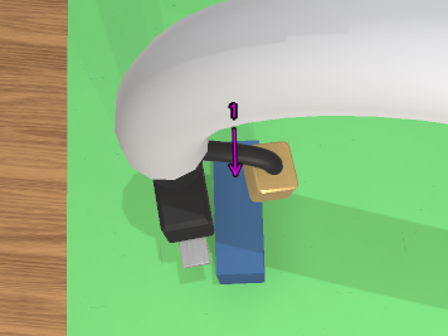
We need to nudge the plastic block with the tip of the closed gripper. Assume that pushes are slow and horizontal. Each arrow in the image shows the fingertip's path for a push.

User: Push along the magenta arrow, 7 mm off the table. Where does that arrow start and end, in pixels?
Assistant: From (234, 128) to (235, 174)

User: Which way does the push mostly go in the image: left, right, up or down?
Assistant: down

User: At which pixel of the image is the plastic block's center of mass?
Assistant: (239, 213)

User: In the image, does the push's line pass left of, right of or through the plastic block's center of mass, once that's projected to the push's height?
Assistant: Through it

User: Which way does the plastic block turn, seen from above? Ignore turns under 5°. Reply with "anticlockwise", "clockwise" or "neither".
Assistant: neither
